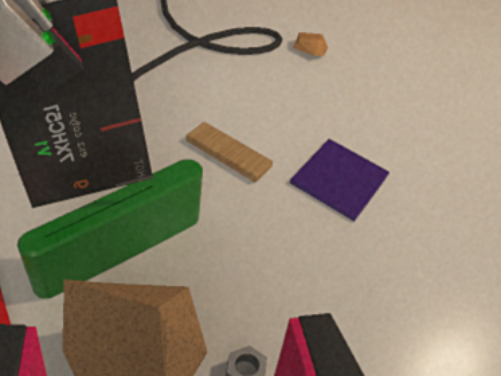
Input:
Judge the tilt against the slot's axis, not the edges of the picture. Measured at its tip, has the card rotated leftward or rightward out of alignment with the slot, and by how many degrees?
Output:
Rightward, 7°
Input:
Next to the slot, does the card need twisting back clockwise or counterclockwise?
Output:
counterclockwise
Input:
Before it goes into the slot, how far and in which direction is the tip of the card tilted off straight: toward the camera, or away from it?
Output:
10° toward the camera
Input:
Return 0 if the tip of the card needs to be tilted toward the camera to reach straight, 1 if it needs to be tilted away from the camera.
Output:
1
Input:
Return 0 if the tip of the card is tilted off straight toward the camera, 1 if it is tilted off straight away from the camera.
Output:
0
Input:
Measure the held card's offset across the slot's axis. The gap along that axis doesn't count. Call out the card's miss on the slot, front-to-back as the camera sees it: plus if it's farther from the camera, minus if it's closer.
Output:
+2.6 mm
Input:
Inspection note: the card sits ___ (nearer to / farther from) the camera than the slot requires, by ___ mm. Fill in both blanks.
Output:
Farther from, 2.6 mm
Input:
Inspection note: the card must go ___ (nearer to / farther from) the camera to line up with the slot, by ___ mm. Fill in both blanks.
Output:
Nearer to, 2.6 mm
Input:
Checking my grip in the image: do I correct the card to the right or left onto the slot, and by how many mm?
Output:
Right, 2.1 mm
